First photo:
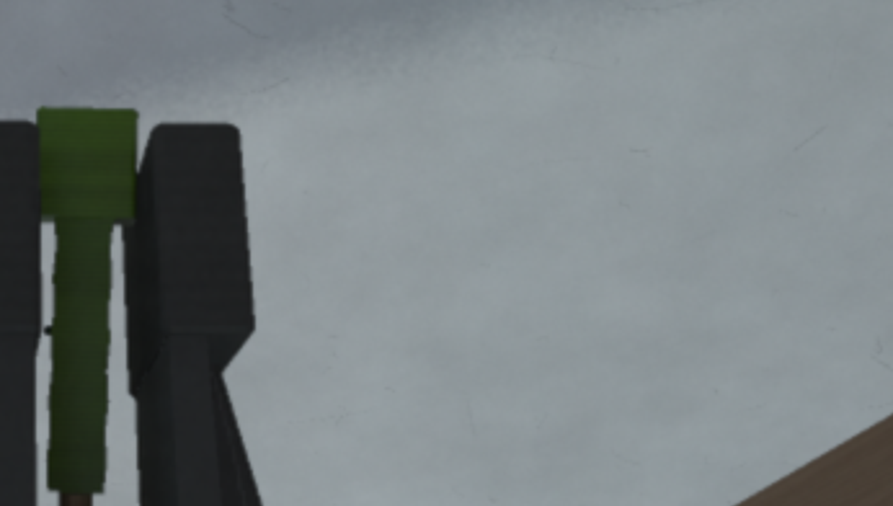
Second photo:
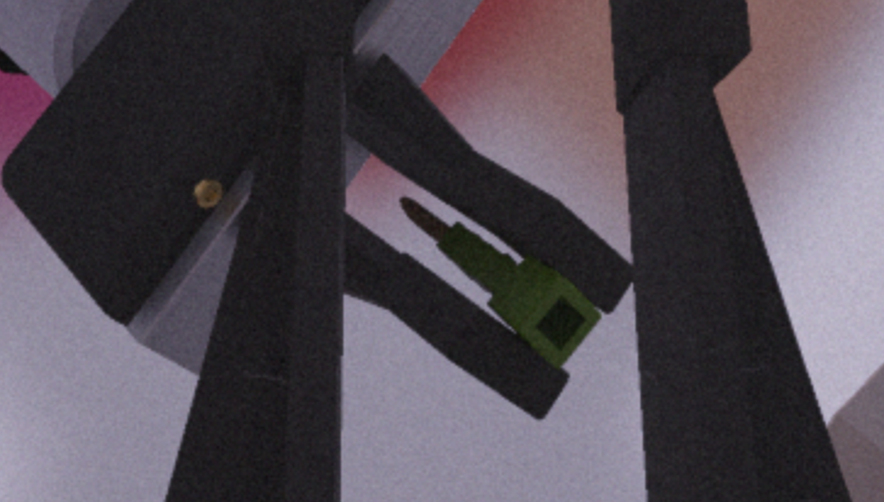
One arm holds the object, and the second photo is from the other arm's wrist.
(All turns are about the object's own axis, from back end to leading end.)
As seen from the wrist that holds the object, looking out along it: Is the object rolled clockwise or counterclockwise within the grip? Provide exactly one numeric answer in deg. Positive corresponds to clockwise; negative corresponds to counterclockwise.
-6

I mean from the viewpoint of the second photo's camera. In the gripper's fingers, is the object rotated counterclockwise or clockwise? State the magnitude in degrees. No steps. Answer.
6° clockwise
